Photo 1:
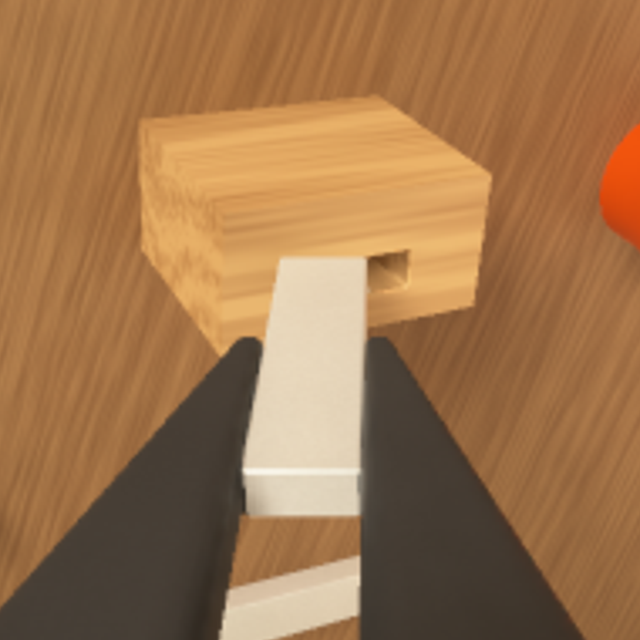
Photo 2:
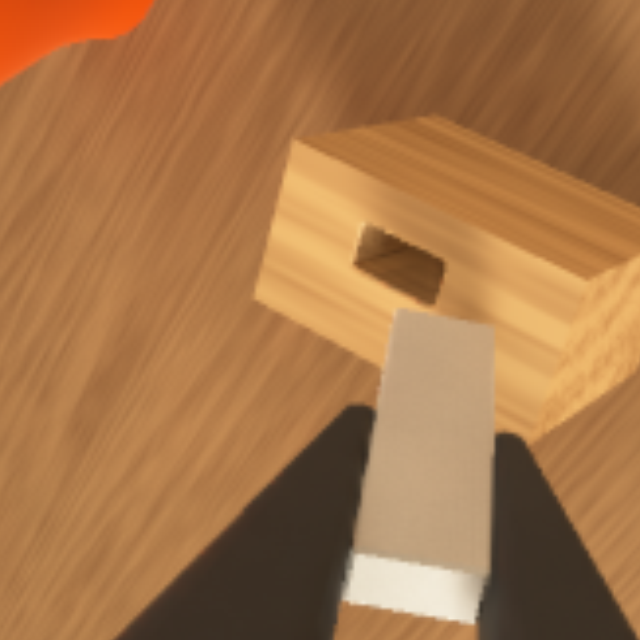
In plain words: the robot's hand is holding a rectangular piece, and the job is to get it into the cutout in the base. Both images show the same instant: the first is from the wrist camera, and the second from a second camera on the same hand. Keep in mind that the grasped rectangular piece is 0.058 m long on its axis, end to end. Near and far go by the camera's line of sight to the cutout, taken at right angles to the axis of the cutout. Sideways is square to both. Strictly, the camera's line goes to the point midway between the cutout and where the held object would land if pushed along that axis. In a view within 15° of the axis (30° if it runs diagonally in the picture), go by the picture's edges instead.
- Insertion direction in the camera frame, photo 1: [-0.47, -0.45, 0.76]
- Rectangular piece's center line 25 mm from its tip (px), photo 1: [316, 352]
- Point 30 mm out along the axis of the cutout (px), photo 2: [273, 308]

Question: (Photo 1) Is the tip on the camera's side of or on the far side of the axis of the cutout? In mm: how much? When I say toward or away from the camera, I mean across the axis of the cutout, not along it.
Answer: Camera's side, 11.8 mm

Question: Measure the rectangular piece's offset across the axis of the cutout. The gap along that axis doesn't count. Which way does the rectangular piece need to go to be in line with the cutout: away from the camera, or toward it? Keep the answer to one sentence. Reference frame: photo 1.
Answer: It needs to go away from the camera.
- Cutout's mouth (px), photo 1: [373, 275]
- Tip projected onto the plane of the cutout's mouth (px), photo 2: [458, 329]

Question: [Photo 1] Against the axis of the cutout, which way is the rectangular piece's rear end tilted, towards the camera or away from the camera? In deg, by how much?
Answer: Towards, 21.6 degrees

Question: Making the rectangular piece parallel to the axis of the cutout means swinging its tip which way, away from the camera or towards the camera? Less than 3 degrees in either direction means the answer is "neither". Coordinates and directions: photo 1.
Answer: Towards
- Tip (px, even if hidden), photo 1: [324, 275]
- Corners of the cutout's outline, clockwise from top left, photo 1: [336, 263], [411, 250], [407, 287], [334, 301]
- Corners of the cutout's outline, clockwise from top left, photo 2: [363, 221], [446, 262], [432, 308], [350, 266]

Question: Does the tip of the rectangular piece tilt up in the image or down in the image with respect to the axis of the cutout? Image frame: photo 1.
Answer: Up

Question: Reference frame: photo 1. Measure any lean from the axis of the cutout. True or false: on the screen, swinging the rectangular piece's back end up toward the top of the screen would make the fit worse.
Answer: False
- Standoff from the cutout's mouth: 4.9 mm
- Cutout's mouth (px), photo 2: [397, 264]

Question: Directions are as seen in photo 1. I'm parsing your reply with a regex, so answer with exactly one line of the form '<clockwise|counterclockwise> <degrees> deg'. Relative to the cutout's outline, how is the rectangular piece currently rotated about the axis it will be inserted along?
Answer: counterclockwise 4.5 deg
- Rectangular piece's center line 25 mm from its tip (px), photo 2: [432, 425]
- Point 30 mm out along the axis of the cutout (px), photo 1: [464, 363]
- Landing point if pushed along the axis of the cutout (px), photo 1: [311, 262]
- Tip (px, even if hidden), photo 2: [441, 337]
